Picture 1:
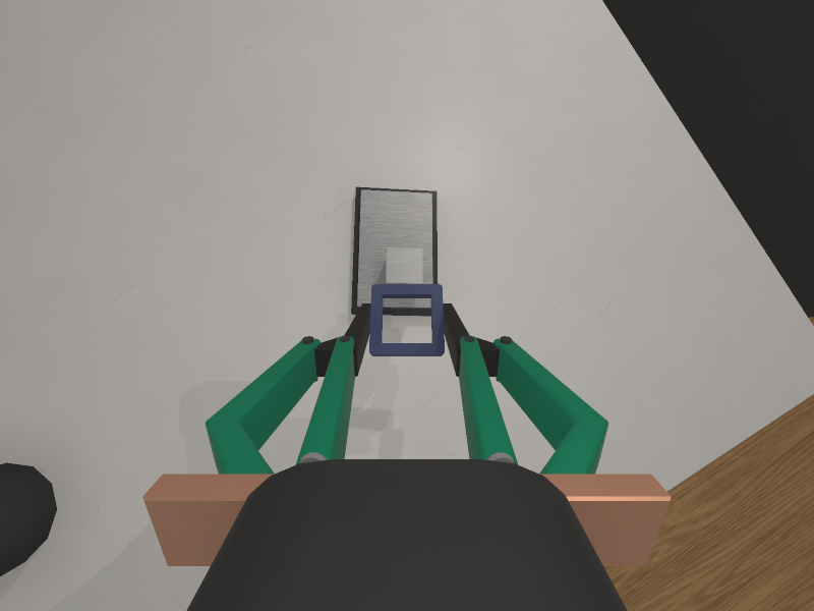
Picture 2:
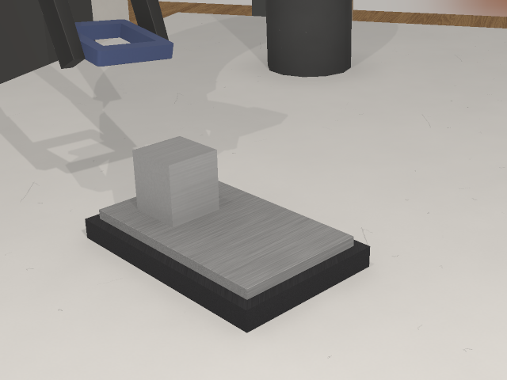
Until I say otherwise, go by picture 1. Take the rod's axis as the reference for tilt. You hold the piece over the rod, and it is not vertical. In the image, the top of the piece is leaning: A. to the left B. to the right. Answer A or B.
A
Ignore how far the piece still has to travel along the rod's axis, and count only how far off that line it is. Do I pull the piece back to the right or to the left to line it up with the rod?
right
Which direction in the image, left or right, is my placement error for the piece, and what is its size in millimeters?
Left, 1.4 mm
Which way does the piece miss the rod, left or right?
left
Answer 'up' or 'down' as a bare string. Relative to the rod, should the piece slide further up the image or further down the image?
up
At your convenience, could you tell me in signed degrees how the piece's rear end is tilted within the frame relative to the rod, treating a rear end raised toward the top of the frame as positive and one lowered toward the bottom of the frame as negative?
+9°
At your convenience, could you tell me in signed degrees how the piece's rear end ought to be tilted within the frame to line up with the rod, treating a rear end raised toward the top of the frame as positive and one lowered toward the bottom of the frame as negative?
-9°
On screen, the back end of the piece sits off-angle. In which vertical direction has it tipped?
Up
